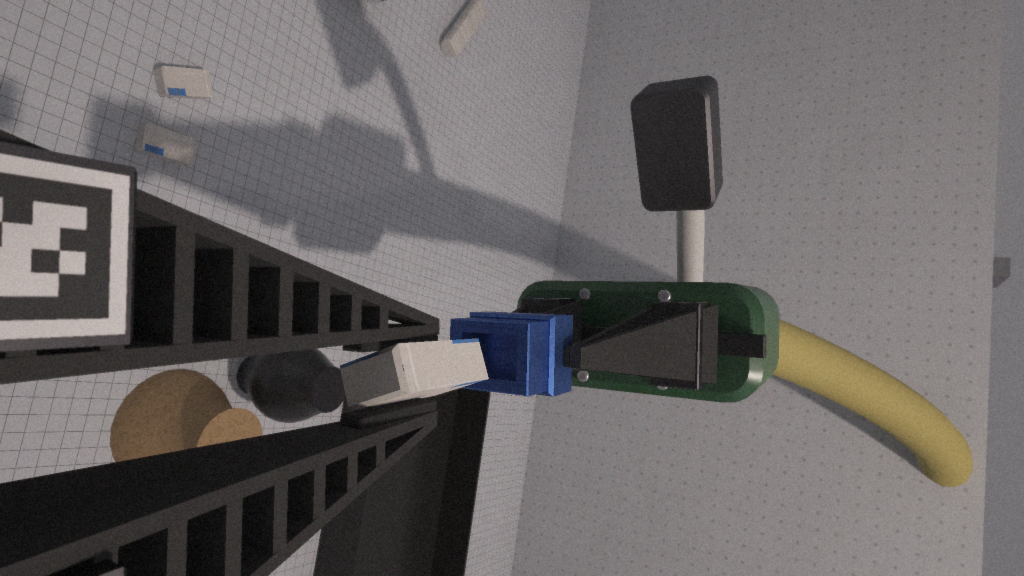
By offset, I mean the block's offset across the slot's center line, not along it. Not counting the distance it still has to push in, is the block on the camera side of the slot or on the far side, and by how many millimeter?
On the camera side, 7 mm.
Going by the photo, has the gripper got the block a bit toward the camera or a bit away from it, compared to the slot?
A bit toward the camera, 7 mm.
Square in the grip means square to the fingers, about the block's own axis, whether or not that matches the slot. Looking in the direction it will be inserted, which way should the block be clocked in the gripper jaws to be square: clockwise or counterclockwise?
Clockwise
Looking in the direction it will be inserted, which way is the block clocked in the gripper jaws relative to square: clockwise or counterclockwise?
Counterclockwise
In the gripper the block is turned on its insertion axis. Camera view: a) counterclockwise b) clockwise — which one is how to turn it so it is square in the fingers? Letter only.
b
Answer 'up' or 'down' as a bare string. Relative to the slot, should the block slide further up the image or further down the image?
up
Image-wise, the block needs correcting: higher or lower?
Higher
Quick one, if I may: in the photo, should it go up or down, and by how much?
Up, 2 mm
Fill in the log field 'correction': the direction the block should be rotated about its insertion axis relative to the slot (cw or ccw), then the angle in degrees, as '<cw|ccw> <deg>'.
cw 20
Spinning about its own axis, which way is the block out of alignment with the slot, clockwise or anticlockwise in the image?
It's out anticlockwise.
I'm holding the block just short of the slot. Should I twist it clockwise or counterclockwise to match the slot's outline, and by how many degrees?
Clockwise, 20 degrees.
